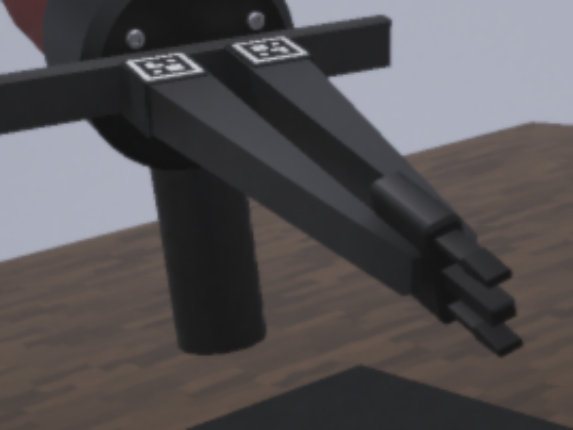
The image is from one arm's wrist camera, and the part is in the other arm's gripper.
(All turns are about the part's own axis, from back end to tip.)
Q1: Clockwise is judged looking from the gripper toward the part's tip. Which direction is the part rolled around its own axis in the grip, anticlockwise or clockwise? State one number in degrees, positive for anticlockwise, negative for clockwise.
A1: -13

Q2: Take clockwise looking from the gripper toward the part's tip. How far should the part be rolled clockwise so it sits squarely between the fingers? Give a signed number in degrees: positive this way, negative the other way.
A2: -13

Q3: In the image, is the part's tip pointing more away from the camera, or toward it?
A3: Toward
